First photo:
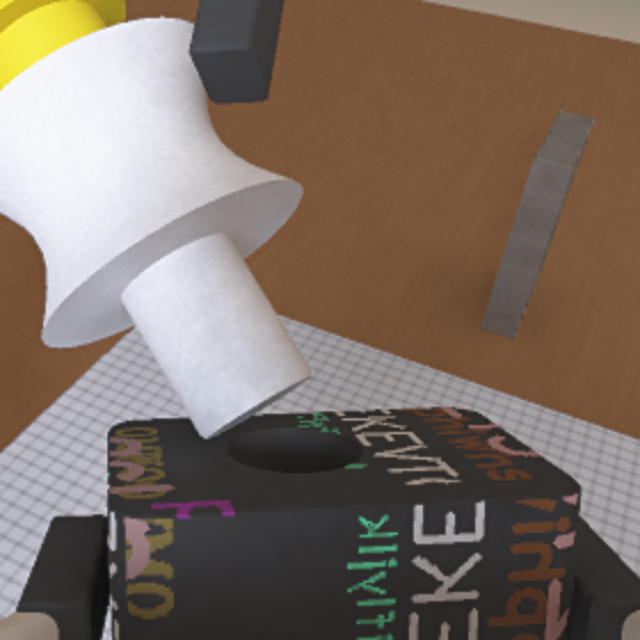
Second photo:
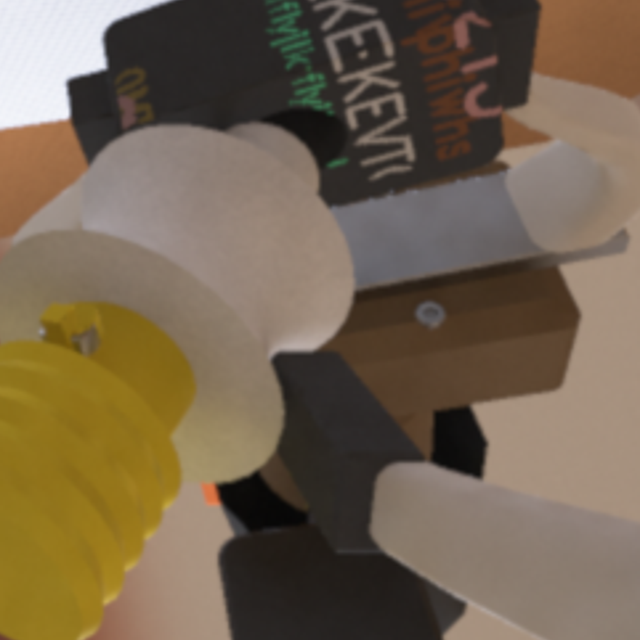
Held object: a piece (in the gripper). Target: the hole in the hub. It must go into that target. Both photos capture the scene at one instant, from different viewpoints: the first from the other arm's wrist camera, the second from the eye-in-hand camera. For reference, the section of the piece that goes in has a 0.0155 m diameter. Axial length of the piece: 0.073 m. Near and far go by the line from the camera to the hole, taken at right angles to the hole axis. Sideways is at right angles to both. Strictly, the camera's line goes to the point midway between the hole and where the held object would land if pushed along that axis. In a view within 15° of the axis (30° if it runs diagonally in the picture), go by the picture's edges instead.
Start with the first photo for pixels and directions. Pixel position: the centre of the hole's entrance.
(294, 448)
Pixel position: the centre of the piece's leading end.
(258, 408)
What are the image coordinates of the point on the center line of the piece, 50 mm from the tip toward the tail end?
(58, 75)
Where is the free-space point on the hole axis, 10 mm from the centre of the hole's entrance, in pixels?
(294, 367)
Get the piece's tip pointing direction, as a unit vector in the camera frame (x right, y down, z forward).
[0.51, 0.85, -0.15]
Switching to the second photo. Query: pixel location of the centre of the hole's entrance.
(289, 146)
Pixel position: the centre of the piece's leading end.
(265, 168)
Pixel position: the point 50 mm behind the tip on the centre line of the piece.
(93, 404)
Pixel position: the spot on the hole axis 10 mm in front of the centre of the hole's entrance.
(305, 200)
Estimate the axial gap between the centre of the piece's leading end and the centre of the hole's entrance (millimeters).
4.5 mm
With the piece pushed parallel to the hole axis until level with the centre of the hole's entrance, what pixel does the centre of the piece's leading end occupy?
(258, 144)
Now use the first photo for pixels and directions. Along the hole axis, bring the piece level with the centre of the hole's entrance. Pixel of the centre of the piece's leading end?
(258, 443)
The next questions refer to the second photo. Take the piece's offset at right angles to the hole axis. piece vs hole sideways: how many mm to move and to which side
3.9 mm, right
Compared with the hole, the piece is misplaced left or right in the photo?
Left
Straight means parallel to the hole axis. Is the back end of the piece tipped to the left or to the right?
left
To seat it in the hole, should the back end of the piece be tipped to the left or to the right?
right
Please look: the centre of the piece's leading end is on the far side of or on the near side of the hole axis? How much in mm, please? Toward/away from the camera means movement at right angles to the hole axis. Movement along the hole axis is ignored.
near side, 2.3 mm
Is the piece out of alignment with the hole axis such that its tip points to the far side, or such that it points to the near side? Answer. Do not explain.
far side
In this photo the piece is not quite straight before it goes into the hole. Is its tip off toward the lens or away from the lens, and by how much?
Away from the lens, 24.2°
